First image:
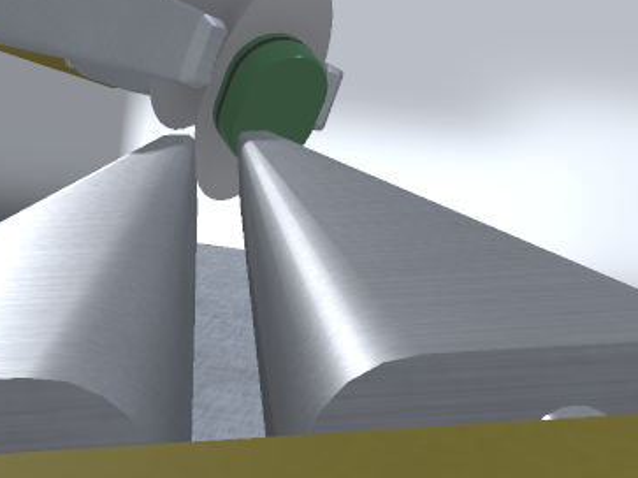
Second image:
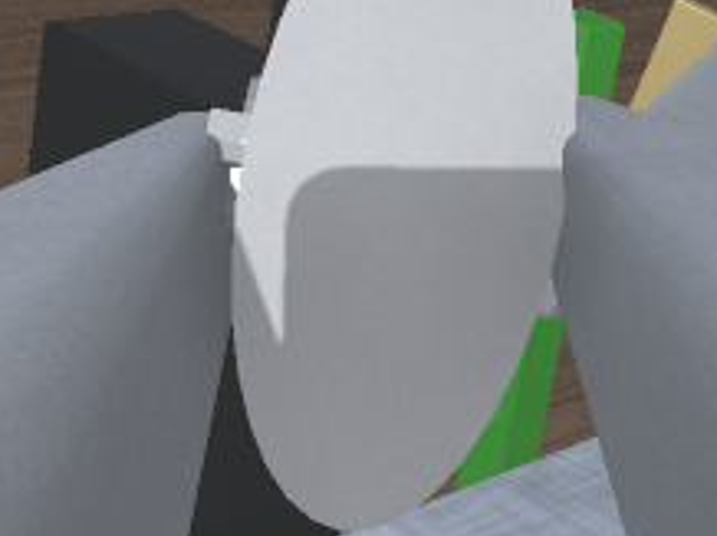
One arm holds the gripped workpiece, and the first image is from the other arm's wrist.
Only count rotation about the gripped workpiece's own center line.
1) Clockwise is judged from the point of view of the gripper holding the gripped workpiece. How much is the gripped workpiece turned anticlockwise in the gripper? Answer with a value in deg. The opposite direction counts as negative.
-12.9
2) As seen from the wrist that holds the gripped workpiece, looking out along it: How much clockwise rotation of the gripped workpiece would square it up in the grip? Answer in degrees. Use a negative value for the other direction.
-12.9
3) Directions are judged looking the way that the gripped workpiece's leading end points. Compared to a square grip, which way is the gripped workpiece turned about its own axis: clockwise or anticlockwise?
Clockwise
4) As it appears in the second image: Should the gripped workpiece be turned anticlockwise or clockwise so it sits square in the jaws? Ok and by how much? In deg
Anticlockwise, 12.9°
